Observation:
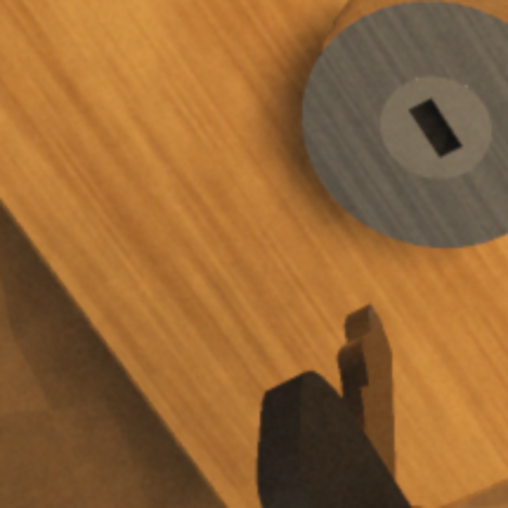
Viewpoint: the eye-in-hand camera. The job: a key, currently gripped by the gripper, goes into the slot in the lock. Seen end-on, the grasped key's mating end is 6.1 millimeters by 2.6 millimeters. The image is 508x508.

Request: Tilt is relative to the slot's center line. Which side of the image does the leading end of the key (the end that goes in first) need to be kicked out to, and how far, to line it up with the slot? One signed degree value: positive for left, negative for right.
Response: -8°
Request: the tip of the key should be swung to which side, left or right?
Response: right
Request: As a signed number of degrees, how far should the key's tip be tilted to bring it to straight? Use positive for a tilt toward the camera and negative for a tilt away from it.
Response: +7°
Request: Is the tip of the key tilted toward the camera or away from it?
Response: away
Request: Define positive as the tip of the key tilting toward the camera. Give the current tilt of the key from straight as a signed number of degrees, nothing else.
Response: -7
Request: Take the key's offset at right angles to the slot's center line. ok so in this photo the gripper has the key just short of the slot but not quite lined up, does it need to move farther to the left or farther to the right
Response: farther to the right
